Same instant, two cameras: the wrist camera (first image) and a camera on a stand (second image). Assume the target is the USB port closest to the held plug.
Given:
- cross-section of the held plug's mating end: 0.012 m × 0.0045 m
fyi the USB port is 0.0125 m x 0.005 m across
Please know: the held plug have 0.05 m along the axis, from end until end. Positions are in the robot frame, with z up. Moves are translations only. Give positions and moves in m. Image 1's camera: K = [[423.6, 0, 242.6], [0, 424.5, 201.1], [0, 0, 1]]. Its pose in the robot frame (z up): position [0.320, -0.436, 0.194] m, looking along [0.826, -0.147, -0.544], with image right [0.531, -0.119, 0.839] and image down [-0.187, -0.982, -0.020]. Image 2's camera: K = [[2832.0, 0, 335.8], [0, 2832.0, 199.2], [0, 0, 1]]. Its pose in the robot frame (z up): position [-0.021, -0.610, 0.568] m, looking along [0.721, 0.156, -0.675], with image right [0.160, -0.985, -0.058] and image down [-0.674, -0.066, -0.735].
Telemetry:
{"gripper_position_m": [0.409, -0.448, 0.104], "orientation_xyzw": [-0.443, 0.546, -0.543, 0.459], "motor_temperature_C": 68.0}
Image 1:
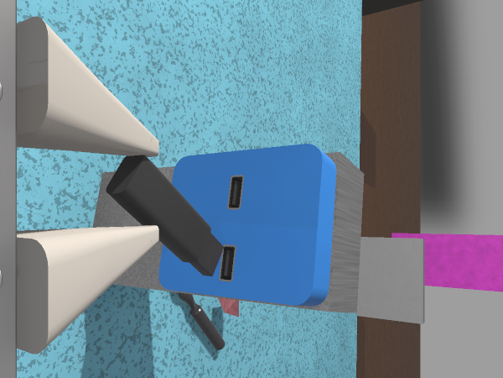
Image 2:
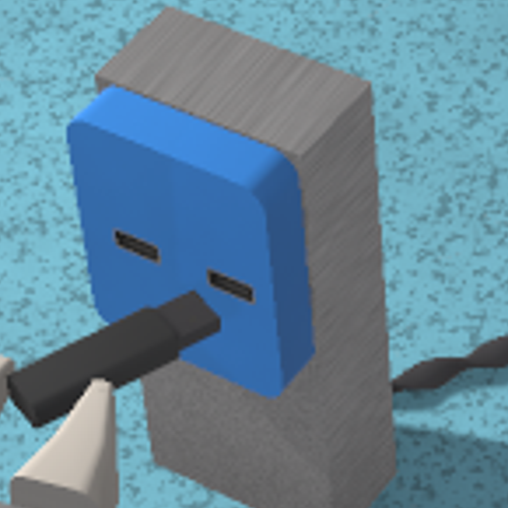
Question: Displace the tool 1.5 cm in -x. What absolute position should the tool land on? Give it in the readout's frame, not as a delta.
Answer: [0.394, -0.448, 0.104]
